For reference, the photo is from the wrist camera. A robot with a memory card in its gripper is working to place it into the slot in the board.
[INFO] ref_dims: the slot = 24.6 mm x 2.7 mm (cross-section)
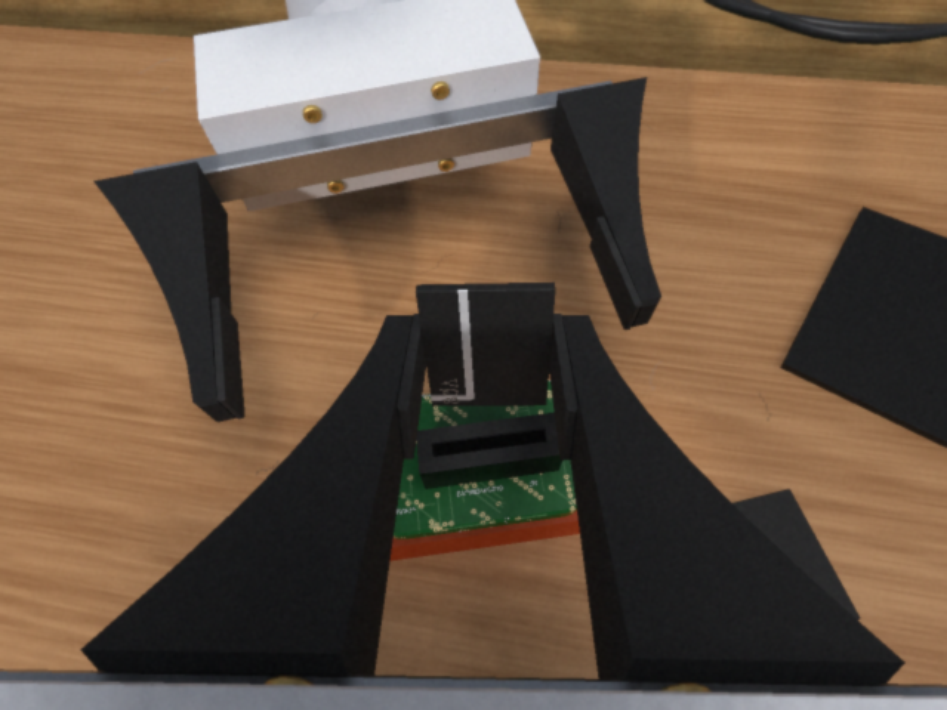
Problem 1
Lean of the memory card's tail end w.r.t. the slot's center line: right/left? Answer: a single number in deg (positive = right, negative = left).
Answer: -1
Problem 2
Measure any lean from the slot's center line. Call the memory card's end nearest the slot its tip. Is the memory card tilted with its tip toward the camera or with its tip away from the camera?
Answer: It's tilted 17° with its tip toward the camera.
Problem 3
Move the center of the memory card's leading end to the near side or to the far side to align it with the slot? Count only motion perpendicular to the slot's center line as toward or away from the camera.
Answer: Near side
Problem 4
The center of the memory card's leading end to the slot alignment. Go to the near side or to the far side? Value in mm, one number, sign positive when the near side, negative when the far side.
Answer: +6.4
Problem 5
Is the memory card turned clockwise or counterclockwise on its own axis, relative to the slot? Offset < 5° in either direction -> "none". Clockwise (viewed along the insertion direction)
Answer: Clockwise
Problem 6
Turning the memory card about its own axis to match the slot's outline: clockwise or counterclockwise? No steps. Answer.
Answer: Counterclockwise
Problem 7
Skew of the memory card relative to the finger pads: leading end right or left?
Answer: Right
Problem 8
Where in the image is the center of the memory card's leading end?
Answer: (489, 402)
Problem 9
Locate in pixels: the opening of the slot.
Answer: (489, 442)
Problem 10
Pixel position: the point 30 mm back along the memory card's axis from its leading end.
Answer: (485, 295)
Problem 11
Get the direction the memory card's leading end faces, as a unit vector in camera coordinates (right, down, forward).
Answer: [0.04, 0.68, 0.73]
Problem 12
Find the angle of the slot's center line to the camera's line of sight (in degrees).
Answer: 18°
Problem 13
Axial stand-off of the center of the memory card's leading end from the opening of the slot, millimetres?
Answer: 7.1 mm
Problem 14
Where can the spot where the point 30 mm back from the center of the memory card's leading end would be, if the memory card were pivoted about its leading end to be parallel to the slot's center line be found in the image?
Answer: (489, 335)
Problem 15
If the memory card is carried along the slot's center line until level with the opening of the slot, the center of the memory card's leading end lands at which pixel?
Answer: (489, 414)
